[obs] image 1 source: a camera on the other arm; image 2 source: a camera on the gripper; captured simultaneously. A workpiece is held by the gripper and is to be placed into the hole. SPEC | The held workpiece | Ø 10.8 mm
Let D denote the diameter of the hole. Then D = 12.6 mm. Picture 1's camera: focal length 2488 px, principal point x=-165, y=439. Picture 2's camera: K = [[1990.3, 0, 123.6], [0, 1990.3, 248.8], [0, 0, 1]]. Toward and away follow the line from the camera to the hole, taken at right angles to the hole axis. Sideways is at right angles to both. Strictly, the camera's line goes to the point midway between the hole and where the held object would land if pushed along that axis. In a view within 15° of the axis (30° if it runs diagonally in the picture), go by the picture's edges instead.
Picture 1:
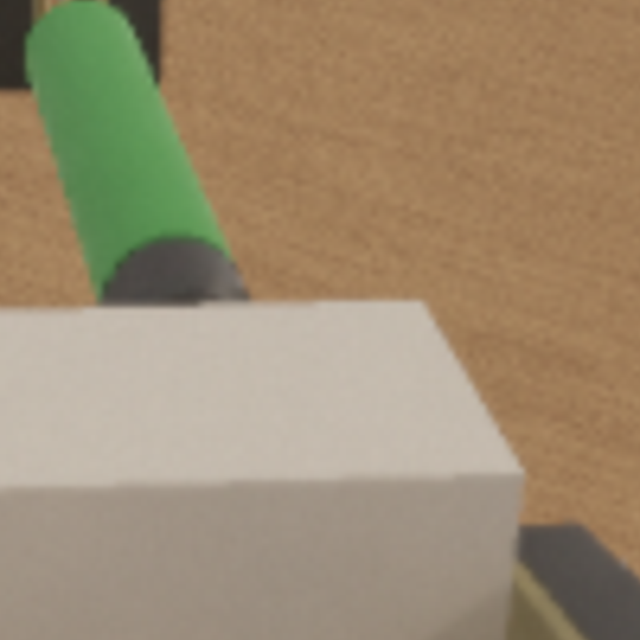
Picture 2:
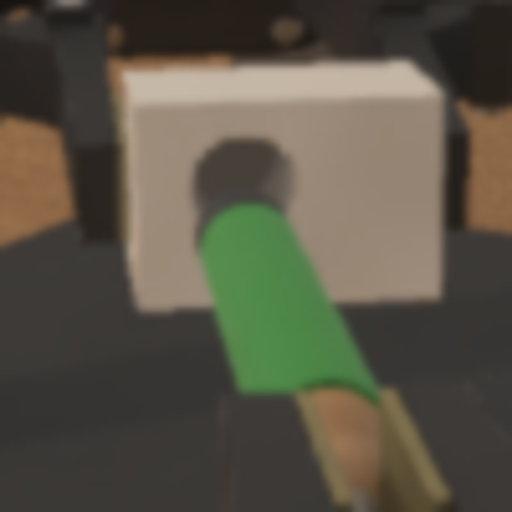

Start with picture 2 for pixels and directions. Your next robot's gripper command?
Move the workpiece 2.1 mm to the right and 1.1 mm toward the top of the picture. Then push it straight in.
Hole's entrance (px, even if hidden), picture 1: x=201, y=454
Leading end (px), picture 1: x=189, y=348
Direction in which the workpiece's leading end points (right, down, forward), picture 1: [0.03, 0.45, -0.89]
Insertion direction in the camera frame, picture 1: [0.03, 0.45, -0.89]
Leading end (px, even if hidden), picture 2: x=241, y=233
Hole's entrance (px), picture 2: x=244, y=187
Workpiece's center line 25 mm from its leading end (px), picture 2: x=266, y=293
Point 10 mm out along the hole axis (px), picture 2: x=252, y=206
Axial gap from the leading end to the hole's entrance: 18.8 mm
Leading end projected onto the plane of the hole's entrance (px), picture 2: x=226, y=196
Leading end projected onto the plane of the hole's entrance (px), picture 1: x=234, y=467
